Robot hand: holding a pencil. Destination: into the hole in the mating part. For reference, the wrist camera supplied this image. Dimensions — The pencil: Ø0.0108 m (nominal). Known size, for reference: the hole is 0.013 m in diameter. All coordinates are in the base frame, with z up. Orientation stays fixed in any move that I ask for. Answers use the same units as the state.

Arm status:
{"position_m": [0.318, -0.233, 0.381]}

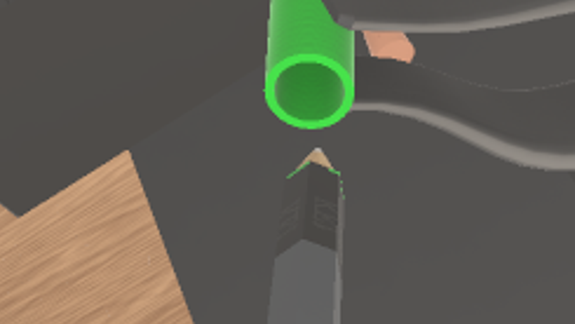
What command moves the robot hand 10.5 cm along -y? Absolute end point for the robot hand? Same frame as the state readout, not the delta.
[0.318, -0.338, 0.381]
